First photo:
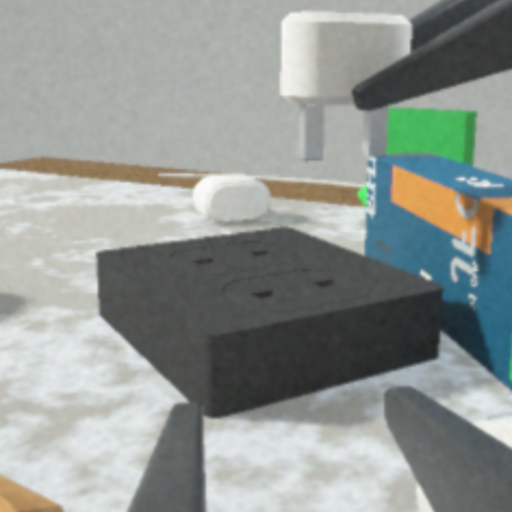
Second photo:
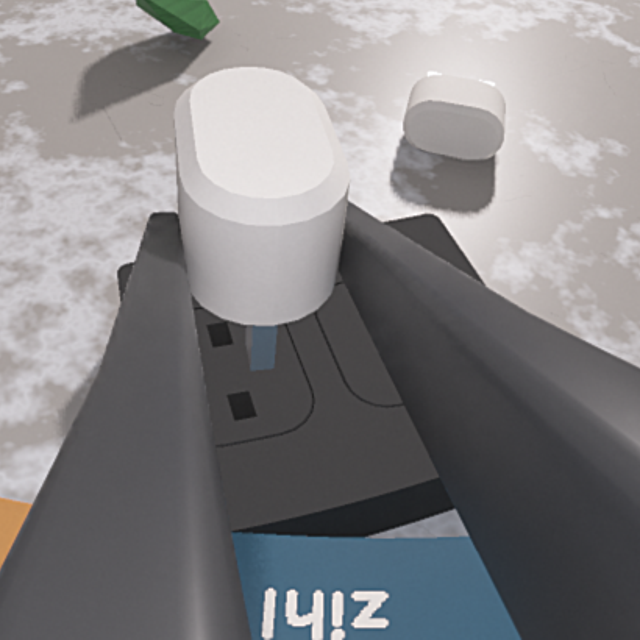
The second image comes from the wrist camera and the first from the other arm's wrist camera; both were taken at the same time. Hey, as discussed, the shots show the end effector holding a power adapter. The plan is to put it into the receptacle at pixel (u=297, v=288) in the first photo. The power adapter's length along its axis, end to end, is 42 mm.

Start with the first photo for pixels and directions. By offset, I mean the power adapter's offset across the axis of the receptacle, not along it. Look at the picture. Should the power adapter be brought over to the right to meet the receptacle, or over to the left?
left

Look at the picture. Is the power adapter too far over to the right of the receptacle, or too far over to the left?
right

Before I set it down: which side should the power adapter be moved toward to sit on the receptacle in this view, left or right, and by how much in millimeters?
Left, 13 millimeters

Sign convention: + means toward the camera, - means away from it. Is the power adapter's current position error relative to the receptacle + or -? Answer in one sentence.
The error is -.

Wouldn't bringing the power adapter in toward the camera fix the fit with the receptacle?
Yes

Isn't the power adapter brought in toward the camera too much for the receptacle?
No
